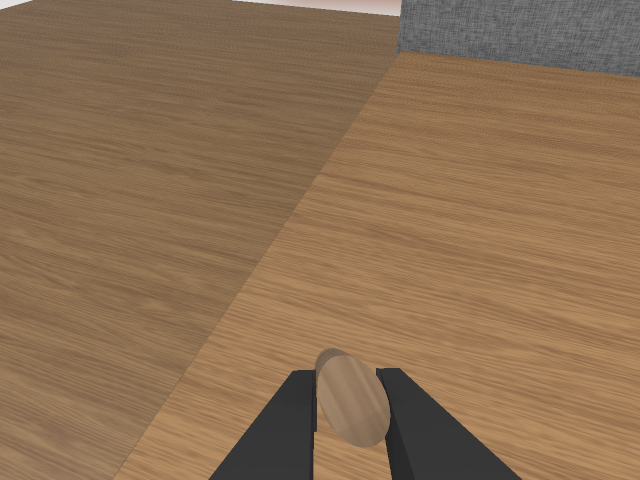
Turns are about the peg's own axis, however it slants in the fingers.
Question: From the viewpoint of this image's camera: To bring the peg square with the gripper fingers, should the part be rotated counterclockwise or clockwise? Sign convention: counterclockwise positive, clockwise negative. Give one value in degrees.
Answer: -27
